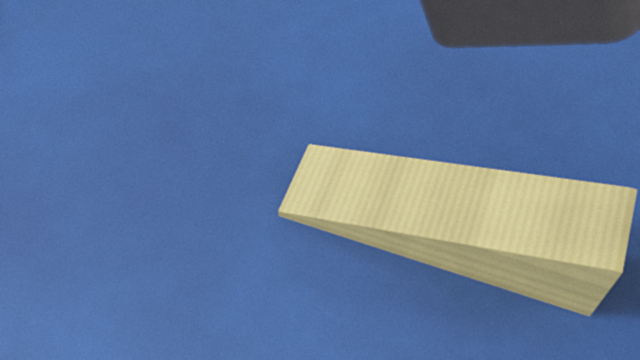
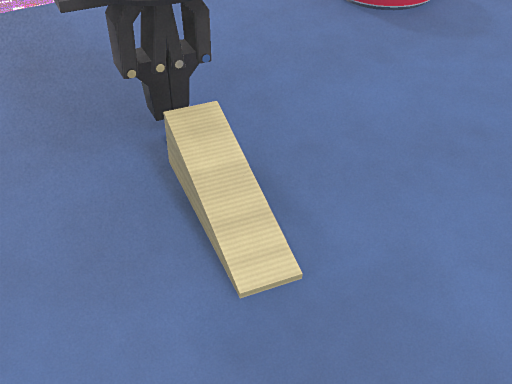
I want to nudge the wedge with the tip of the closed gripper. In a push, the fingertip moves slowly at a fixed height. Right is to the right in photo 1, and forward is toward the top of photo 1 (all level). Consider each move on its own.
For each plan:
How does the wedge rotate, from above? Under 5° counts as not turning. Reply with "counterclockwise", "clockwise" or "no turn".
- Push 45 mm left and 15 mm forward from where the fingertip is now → no turn
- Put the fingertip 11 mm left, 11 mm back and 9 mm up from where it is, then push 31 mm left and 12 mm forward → no turn
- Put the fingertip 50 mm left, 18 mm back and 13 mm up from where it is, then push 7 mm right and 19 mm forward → counterclockwise
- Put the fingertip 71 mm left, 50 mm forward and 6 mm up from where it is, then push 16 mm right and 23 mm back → clockwise
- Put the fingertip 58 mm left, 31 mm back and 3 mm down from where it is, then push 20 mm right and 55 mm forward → counterclockwise
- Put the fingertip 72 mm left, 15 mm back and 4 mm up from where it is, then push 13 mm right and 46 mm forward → counterclockwise
